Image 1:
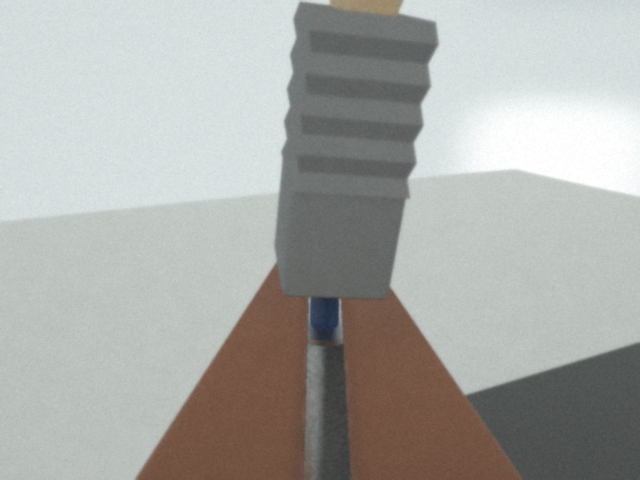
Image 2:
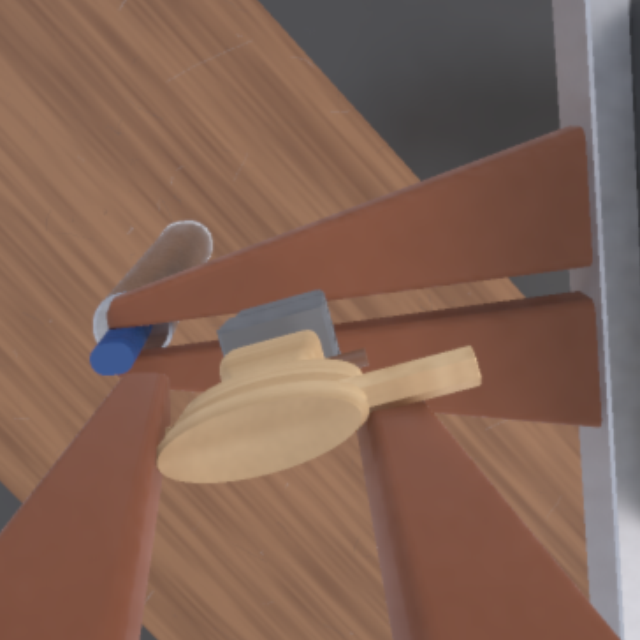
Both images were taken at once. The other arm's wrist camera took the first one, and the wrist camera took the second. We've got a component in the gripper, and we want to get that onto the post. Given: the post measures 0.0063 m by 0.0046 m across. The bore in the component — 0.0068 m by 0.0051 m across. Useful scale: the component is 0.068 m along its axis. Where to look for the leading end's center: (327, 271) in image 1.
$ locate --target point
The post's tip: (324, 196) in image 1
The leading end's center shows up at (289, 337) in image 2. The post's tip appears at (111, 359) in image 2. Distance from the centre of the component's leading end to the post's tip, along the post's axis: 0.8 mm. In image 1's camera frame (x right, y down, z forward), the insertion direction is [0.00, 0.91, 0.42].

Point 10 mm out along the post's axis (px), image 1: (325, 129)
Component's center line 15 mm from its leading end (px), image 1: (345, 134)
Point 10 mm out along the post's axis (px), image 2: (99, 377)
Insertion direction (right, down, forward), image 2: [0.03, -0.26, 0.97]
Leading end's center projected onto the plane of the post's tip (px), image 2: (289, 335)
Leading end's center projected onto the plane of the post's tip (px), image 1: (327, 278)
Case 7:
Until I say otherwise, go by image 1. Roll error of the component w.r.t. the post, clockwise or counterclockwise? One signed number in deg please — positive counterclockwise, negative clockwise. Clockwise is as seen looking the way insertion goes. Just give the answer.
8
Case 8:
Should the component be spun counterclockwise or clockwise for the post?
Clockwise
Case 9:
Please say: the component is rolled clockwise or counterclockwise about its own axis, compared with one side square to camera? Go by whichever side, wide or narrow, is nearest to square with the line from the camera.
Counterclockwise
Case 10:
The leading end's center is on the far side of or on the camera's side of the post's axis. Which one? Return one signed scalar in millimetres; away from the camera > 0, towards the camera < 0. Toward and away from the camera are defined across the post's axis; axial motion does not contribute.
-25.4
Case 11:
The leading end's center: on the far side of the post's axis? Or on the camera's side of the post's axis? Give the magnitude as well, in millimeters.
25.4 mm to the camera's side
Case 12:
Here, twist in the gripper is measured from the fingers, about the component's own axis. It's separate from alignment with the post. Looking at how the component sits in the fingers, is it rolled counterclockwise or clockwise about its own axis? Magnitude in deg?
16° counterclockwise
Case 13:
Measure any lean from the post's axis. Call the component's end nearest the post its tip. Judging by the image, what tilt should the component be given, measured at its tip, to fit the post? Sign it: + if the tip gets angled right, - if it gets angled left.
7°
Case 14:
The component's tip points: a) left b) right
a
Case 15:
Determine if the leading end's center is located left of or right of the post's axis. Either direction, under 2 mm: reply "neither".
neither
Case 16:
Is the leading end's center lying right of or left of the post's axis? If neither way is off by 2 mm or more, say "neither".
neither
